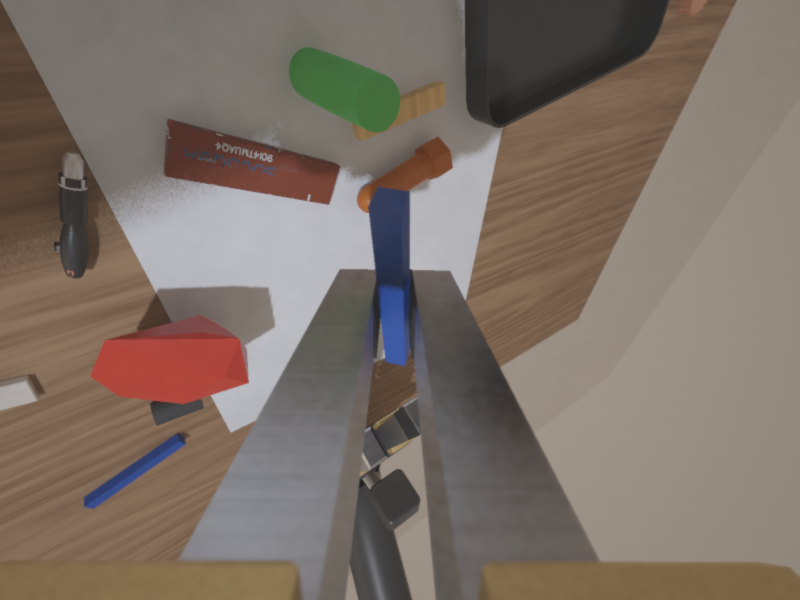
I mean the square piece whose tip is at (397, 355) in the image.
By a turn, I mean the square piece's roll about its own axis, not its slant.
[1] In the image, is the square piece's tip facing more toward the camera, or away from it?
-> Away

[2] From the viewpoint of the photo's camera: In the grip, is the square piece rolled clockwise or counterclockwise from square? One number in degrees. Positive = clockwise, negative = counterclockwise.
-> 15

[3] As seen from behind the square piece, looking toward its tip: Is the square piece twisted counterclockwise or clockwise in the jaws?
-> Clockwise
